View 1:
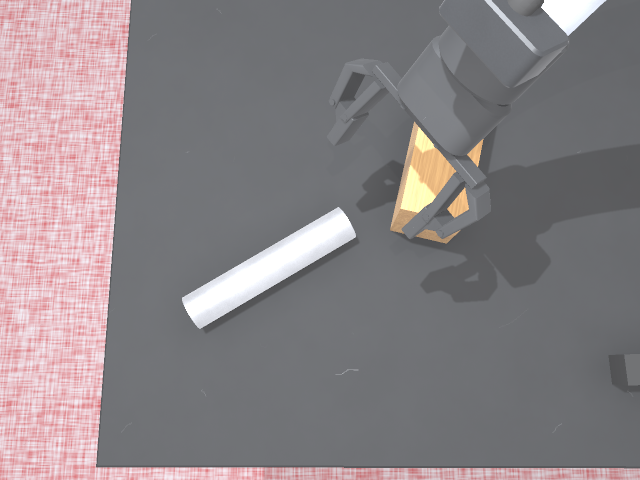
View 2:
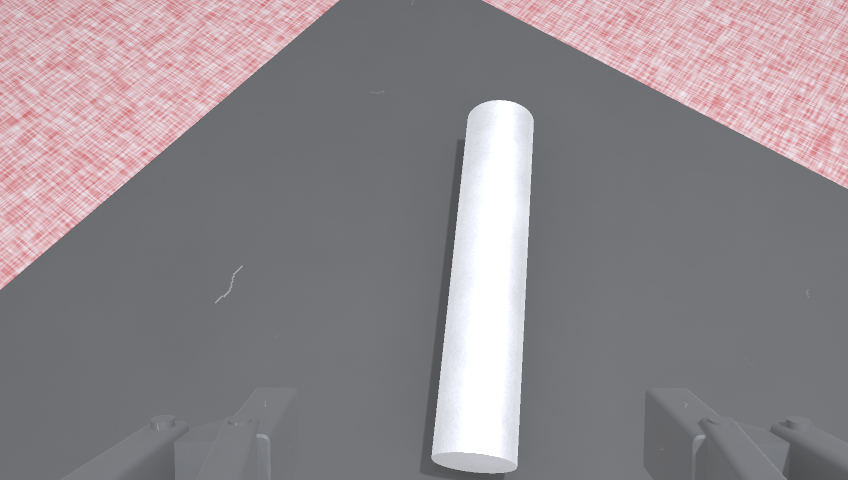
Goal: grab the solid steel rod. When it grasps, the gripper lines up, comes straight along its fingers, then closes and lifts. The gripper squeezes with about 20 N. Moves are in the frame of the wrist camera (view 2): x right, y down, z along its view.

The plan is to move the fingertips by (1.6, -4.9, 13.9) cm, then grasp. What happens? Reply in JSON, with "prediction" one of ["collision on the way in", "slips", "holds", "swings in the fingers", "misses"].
{"prediction": "slips"}

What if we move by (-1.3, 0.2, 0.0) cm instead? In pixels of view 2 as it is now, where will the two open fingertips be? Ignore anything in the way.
(242, 436) and (586, 436)

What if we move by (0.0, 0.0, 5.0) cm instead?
(328, 385) and (592, 386)
